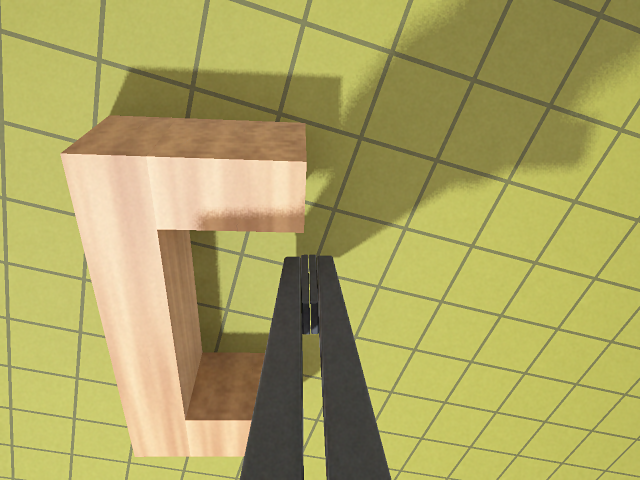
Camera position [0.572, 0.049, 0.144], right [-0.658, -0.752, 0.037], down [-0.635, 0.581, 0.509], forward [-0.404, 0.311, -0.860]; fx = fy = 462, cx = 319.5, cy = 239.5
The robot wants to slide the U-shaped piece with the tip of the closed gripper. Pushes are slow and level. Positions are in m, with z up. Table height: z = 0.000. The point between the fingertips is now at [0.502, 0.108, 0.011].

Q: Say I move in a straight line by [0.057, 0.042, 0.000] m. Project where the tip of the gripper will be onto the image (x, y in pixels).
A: [99, 235]

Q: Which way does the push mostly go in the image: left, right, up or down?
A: left

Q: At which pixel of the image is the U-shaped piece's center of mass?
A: [189, 304]

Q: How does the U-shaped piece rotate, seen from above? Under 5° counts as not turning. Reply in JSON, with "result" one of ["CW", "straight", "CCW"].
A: {"result": "CCW"}

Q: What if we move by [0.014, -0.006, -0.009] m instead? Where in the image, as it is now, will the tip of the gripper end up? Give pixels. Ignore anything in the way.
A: [295, 220]

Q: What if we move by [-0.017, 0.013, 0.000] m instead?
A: [313, 317]
